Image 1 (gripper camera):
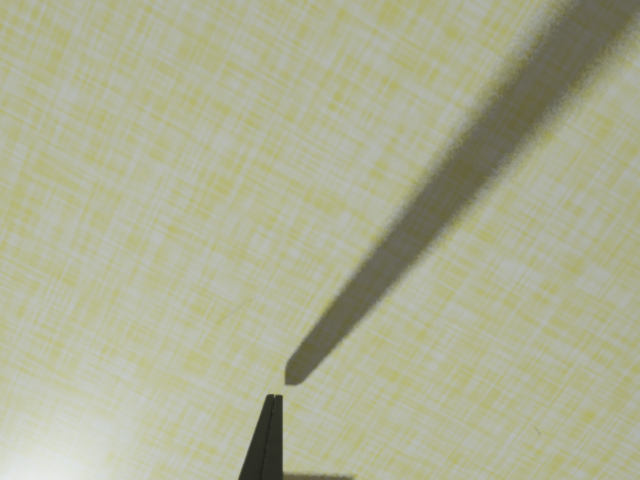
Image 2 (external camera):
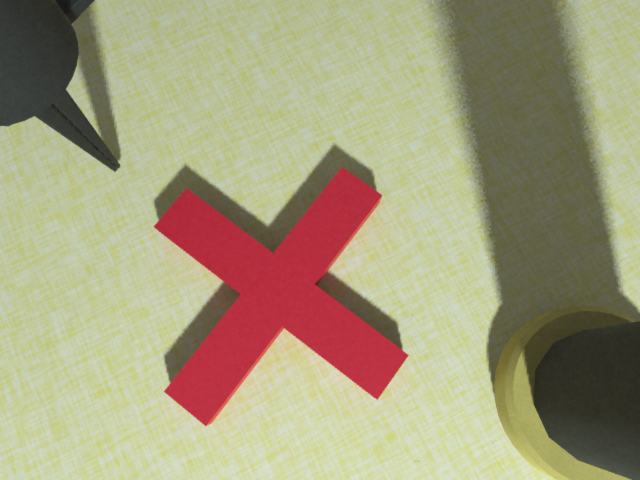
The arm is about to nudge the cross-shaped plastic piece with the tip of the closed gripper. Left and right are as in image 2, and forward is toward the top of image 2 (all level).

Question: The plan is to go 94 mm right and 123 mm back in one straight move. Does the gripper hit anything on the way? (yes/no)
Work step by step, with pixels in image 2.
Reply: Path of the gripper's tip: [114, 166] to [273, 389]
Height above the table: 5 mm to 5 mm
After 43 mm, a finger hits the cross-shaped plastic piece at [155, 225].
Answer: yes
